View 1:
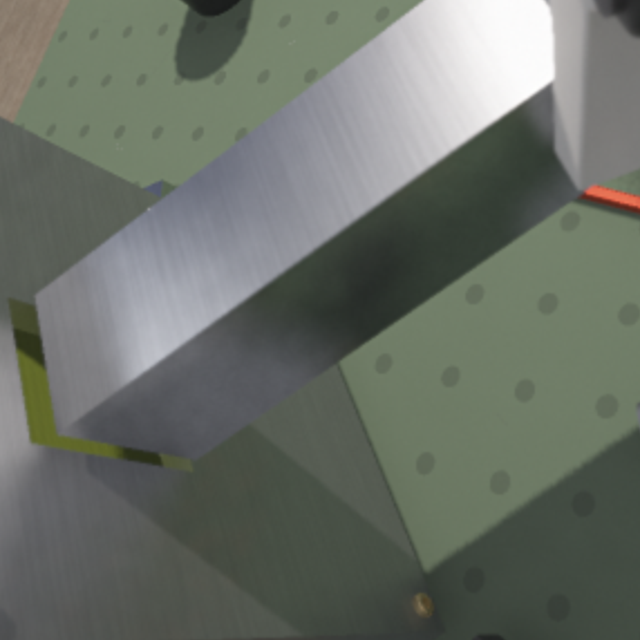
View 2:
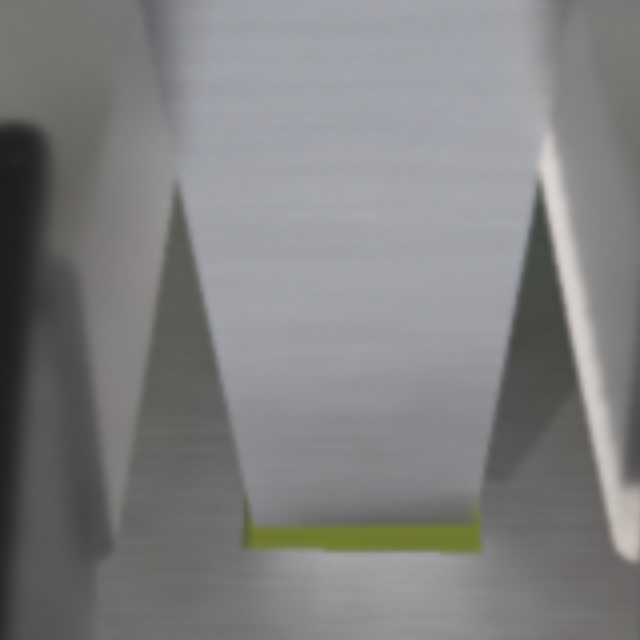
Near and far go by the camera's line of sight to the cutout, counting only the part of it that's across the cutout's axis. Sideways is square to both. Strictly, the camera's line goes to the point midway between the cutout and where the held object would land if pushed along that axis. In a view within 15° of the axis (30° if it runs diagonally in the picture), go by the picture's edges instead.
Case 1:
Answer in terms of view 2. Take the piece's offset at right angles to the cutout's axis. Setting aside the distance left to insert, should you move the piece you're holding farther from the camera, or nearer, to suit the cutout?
Nearer
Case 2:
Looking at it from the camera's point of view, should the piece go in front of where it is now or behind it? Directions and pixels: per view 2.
front
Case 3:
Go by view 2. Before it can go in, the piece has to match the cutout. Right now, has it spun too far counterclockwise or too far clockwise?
counterclockwise
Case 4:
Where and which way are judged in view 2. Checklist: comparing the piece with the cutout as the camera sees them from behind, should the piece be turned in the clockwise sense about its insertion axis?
Yes
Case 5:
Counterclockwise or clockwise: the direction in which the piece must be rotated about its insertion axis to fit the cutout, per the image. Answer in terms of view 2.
clockwise
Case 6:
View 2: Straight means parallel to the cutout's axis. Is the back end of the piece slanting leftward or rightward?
It slants rightward.
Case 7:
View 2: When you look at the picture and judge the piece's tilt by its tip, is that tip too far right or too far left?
The tip is too far left.
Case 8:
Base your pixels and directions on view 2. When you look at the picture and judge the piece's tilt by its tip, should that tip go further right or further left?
The tip should go further right.
